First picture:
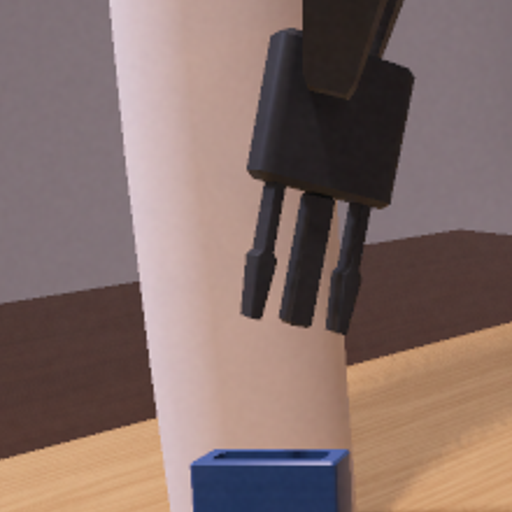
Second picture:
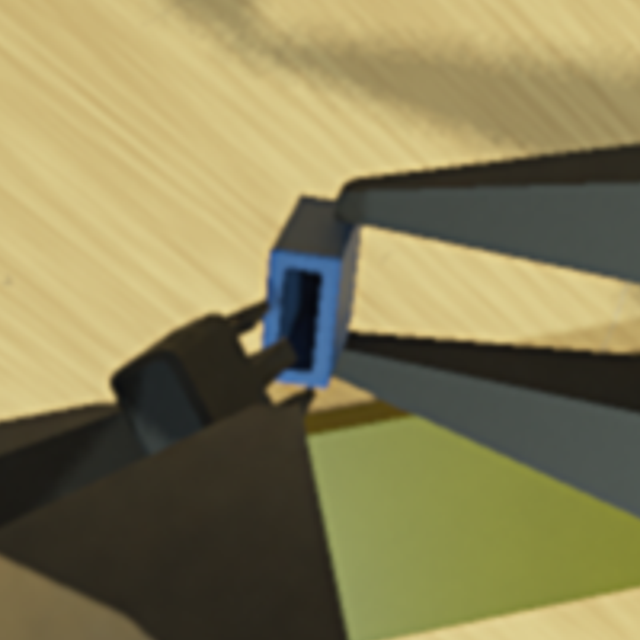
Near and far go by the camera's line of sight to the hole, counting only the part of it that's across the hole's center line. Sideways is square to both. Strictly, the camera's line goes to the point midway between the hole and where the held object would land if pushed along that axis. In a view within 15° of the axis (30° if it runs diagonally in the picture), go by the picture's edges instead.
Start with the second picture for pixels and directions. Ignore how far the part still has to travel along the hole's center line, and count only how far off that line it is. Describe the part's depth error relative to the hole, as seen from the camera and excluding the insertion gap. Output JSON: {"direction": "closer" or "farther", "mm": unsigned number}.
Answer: {"direction": "closer", "mm": 4.2}
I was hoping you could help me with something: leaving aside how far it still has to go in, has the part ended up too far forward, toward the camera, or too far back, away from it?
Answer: forward
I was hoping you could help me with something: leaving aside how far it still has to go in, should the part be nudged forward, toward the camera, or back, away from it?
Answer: back
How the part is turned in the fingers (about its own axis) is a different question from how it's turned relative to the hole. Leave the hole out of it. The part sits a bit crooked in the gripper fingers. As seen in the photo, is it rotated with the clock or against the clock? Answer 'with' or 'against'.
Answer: against
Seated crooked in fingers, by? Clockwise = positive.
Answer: -26°
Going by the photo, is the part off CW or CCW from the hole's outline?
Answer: It's off 35° CCW.
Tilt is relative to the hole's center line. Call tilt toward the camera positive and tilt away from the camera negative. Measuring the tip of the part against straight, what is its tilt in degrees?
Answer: -11°
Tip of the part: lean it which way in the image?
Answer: Left
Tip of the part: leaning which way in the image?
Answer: Right
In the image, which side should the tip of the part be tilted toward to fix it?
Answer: Left
